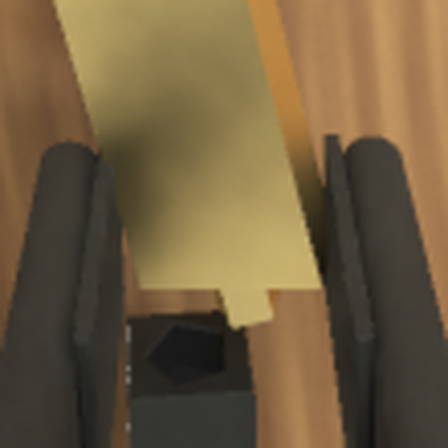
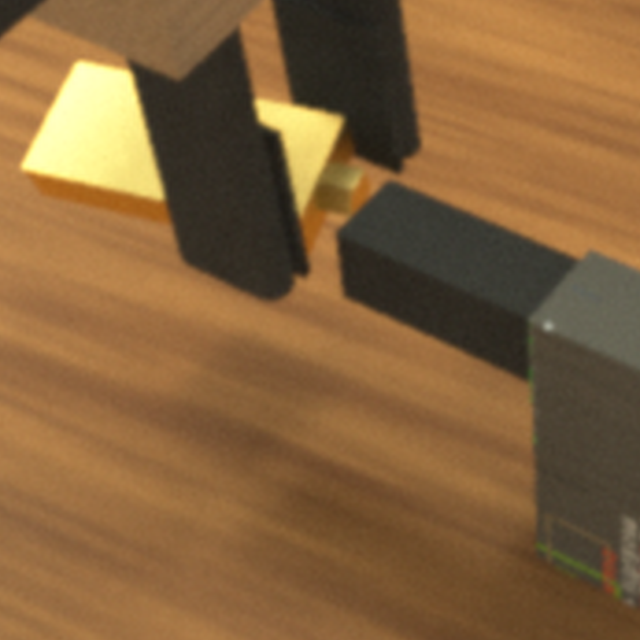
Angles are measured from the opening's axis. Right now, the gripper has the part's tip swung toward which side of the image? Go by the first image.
Right

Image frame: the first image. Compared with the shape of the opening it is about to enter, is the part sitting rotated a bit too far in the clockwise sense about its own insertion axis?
Yes

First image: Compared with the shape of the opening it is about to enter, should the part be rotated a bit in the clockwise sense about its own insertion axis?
No

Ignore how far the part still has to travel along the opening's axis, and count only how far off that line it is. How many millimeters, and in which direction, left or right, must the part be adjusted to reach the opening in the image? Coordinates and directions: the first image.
6.3 mm, left

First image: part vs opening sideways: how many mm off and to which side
6.3 mm, right

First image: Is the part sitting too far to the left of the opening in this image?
No
